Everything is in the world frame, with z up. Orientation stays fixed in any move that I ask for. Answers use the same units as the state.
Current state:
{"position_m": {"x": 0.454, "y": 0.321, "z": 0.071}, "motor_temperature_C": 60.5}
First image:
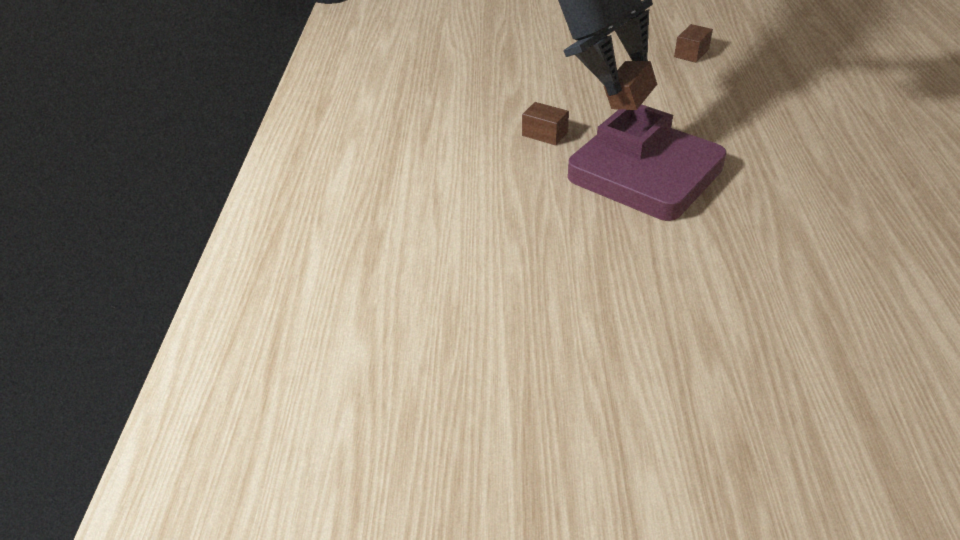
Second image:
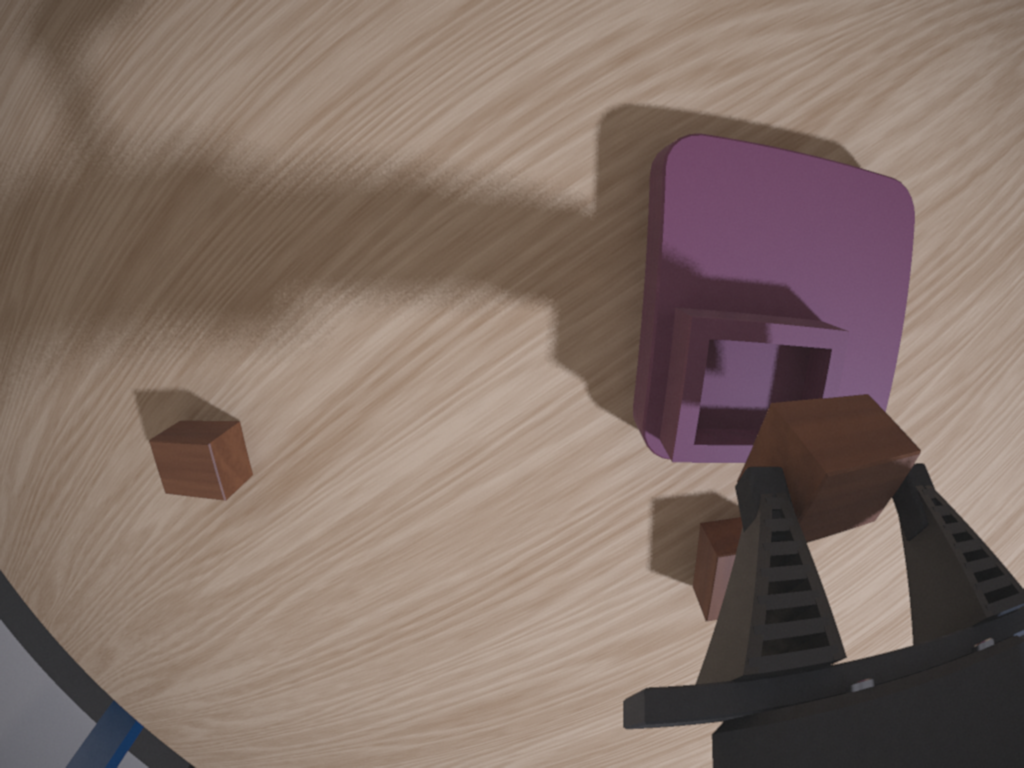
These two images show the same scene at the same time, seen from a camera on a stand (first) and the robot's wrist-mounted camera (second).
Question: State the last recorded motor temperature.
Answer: 60.5 C
